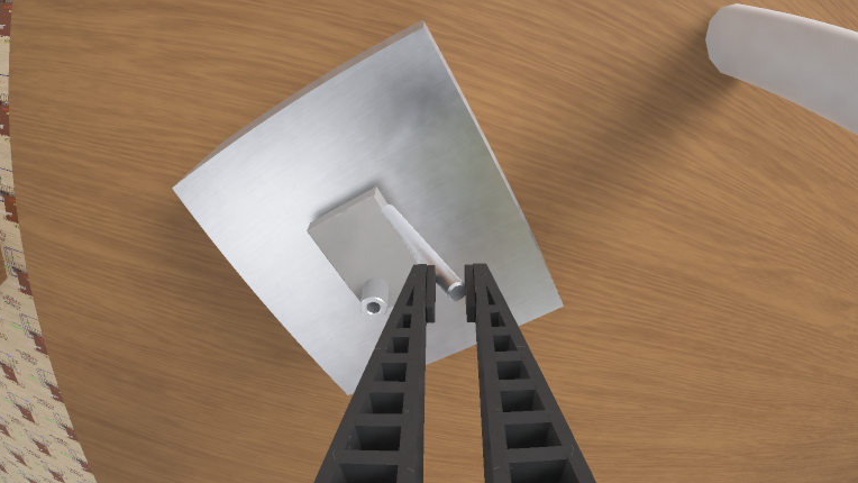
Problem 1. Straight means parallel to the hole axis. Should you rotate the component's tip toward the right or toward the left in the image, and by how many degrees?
Toward the right, 17.5°

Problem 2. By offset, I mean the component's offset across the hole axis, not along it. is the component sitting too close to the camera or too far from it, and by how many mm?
too close to the camera, 51.9 mm

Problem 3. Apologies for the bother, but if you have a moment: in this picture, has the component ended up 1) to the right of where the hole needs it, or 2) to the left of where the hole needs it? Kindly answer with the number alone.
1

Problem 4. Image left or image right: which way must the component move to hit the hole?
Image left

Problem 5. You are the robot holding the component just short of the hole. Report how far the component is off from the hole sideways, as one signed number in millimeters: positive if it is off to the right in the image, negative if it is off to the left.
+0.9 mm

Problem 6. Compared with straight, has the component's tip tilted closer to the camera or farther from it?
Farther from the camera.
